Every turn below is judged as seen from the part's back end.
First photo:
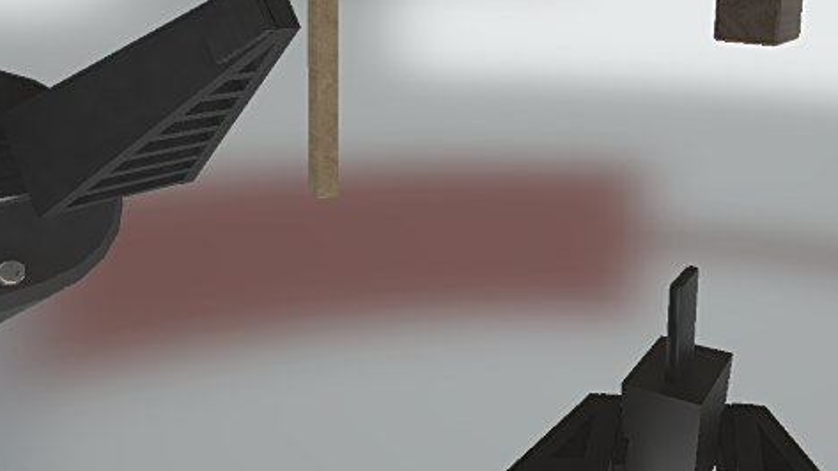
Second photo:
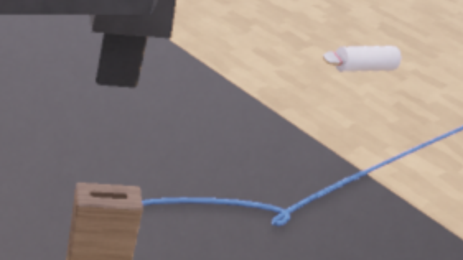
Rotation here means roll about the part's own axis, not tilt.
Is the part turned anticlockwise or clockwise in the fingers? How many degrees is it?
19 degrees anticlockwise

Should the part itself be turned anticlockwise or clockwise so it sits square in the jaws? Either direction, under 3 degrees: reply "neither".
Clockwise
